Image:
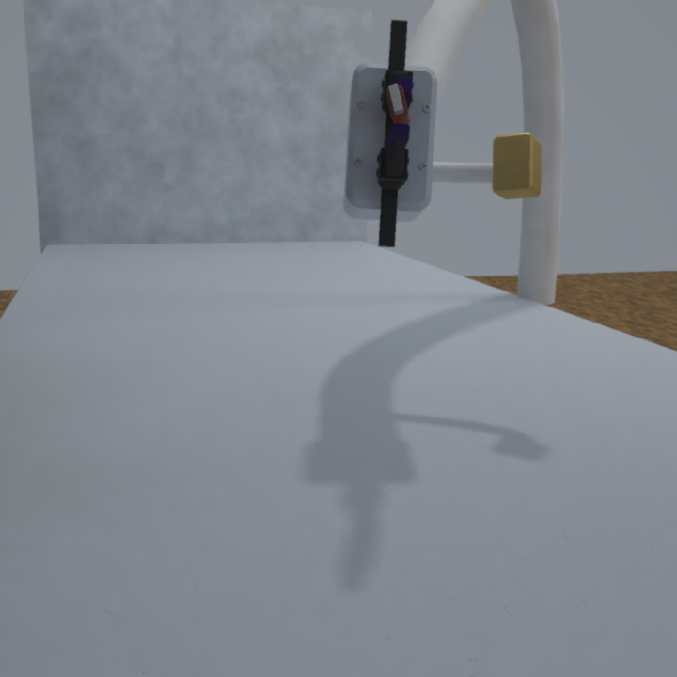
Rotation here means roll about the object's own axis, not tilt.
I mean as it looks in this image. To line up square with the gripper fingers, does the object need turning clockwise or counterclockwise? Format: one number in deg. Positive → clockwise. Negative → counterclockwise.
17
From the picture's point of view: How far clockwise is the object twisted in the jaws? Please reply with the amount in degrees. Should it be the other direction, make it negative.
-17
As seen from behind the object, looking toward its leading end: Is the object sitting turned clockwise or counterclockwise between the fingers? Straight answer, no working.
clockwise
